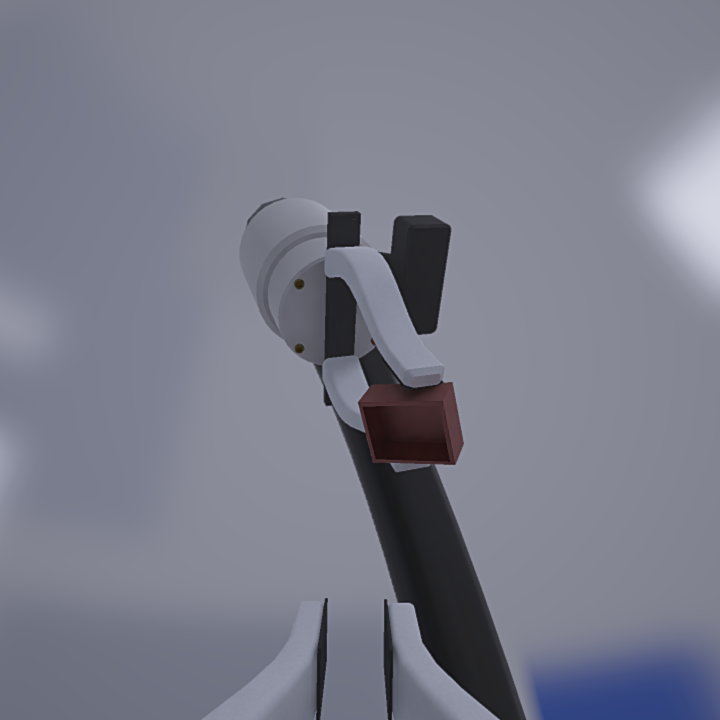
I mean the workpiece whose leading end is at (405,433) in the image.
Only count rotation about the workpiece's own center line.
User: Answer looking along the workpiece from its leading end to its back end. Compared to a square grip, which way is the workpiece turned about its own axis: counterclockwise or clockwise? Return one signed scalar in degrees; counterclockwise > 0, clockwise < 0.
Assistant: 17
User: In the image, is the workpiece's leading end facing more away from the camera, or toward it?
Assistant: toward
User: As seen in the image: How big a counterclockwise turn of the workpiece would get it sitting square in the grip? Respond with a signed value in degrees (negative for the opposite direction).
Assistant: -17
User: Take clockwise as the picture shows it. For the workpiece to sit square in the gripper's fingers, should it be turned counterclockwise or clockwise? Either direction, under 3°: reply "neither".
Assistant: clockwise
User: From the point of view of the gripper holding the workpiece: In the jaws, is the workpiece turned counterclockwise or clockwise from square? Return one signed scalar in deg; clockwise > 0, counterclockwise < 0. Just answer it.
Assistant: 17
